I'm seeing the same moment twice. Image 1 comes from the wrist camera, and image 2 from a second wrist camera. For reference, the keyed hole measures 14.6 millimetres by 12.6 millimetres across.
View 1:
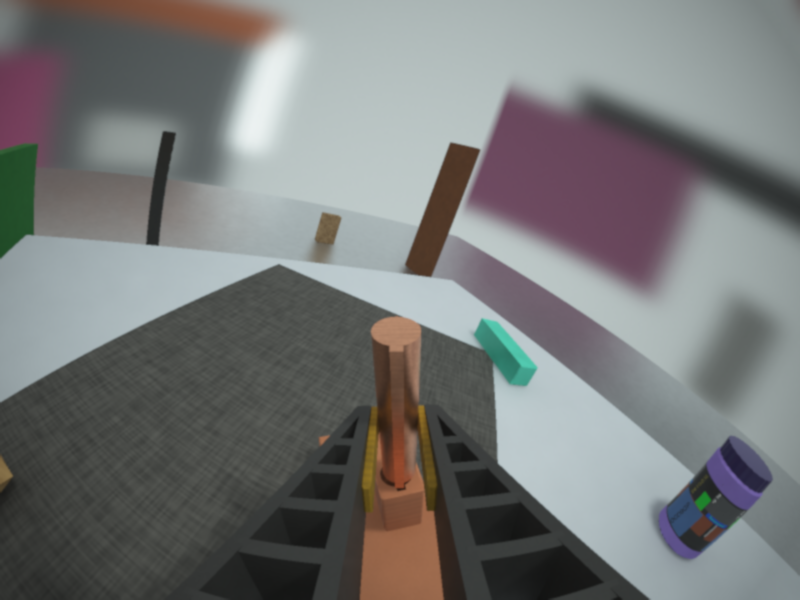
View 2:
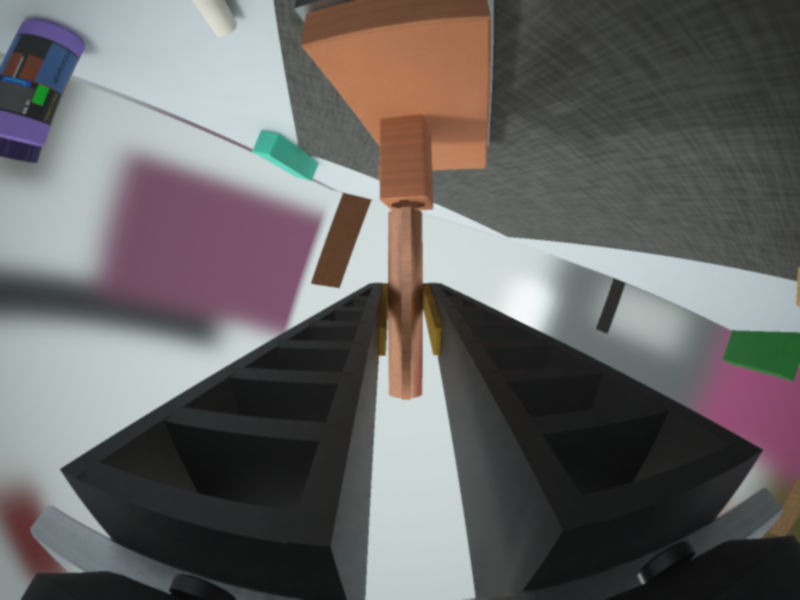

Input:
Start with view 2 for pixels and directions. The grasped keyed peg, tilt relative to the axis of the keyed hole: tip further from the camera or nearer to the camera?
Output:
Further

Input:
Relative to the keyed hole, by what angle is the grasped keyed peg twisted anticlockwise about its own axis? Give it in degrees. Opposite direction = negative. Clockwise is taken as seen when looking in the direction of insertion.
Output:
-13.4

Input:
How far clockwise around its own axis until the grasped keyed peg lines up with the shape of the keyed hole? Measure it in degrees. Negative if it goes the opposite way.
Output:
-13.4
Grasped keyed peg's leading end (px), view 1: [399, 469]
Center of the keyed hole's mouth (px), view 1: [396, 473]
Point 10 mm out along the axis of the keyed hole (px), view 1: [395, 458]
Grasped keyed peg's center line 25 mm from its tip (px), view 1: [398, 430]
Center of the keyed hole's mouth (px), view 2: [408, 205]
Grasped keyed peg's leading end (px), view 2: [405, 213]
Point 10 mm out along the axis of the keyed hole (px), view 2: [408, 232]
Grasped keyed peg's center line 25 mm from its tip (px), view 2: [405, 281]
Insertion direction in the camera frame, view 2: [-0.01, -1.00, -0.03]
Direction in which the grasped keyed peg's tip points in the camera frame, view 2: [0.00, -1.00, 0.02]
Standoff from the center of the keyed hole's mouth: 3.0 mm
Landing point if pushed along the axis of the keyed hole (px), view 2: [405, 205]
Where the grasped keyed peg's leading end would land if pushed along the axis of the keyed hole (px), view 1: [399, 473]

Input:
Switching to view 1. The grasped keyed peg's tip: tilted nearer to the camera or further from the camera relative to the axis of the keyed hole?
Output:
Further

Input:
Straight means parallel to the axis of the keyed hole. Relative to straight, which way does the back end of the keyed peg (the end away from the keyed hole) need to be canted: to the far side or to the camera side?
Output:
Far side
